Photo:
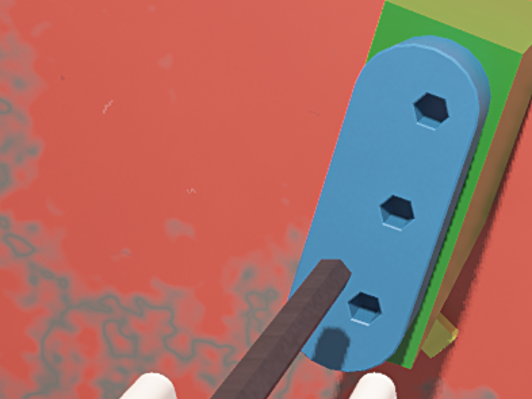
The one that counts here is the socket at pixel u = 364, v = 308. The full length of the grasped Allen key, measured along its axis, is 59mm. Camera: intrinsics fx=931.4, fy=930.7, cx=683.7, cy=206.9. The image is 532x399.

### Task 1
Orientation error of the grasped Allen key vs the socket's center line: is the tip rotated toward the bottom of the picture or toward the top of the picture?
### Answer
up
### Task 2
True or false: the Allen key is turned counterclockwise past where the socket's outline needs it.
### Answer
True
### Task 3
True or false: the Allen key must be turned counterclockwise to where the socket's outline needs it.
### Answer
False
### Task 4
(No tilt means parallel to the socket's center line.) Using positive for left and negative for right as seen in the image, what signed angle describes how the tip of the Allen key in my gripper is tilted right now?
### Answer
-3°
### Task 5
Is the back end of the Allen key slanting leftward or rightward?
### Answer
It slants leftward.
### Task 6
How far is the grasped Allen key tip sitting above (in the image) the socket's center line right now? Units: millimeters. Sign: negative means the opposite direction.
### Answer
+15.0
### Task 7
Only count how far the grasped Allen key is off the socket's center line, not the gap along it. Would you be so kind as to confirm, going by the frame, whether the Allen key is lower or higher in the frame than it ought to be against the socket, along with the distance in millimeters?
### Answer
Higher, 15.0 mm
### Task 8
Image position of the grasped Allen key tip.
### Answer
[334, 272]
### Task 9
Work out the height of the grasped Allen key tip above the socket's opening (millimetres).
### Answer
20.4 mm
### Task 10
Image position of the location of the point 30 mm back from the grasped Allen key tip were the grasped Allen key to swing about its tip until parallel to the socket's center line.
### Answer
[268, 346]
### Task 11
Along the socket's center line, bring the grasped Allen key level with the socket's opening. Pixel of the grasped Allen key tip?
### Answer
[366, 235]
